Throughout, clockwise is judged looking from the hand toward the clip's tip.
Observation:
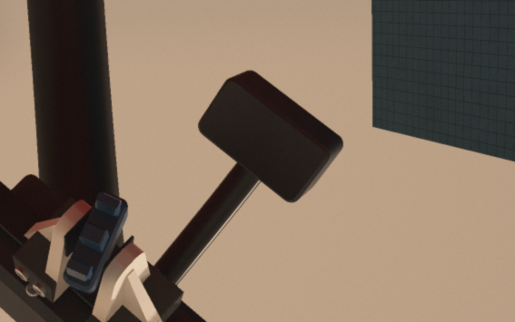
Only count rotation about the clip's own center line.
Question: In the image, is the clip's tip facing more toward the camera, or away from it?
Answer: Toward

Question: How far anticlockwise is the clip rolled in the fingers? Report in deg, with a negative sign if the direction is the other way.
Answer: -17.4

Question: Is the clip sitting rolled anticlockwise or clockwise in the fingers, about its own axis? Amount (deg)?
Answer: 17.4° clockwise
